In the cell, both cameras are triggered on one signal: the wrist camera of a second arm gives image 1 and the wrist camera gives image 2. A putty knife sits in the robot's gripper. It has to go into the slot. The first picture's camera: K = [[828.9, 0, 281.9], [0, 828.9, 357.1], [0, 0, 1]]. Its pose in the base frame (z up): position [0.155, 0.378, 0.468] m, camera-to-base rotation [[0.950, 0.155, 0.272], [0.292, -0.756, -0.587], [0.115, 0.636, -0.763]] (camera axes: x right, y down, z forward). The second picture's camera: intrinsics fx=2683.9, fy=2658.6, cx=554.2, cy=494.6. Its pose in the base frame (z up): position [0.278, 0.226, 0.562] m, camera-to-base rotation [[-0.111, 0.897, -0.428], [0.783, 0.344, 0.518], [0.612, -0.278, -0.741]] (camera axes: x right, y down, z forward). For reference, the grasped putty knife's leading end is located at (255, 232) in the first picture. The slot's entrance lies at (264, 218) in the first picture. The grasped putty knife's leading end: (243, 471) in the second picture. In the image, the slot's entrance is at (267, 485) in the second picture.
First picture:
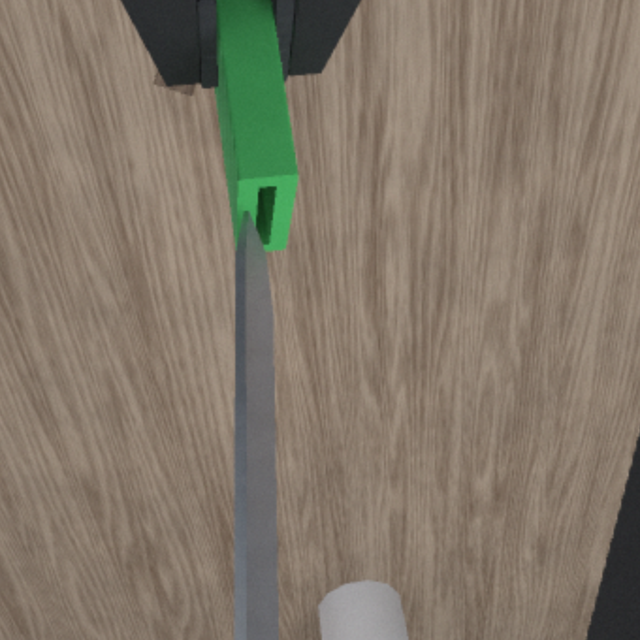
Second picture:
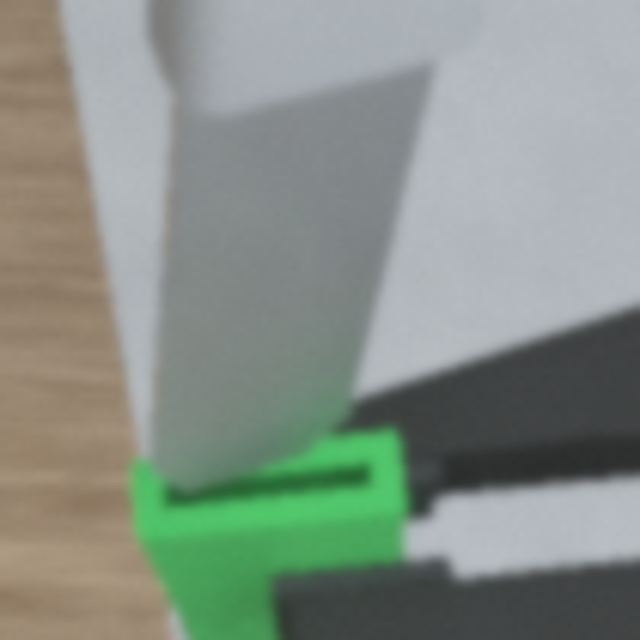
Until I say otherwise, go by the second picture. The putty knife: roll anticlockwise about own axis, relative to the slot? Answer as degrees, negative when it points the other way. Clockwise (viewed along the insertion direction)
13

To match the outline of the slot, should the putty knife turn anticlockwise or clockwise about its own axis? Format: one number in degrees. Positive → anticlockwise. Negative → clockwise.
-13

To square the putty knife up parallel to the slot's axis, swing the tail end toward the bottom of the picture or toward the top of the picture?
Down

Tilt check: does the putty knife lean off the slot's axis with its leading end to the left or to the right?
Left

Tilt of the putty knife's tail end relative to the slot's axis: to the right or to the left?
Right

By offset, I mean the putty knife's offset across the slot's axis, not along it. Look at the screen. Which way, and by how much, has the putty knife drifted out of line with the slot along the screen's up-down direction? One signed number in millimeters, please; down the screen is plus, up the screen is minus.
-1.0 mm

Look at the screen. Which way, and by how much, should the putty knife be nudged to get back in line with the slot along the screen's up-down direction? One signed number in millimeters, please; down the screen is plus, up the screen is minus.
+1.0 mm
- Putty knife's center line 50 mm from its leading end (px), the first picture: (258, 624)
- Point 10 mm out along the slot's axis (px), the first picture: (274, 289)
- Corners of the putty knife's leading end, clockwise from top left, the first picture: (243, 210), (248, 210), (265, 252), (261, 252)
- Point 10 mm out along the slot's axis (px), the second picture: (261, 458)
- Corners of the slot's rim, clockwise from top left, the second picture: (160, 485), (371, 462), (373, 486), (163, 509)
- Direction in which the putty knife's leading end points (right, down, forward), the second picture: [-0.16, 0.35, 0.92]
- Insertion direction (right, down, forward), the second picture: [-0.05, 0.22, 0.97]
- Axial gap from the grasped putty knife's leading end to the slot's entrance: 1.0 mm
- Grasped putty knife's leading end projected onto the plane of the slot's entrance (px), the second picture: (244, 473)
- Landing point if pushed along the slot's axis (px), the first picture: (254, 225)
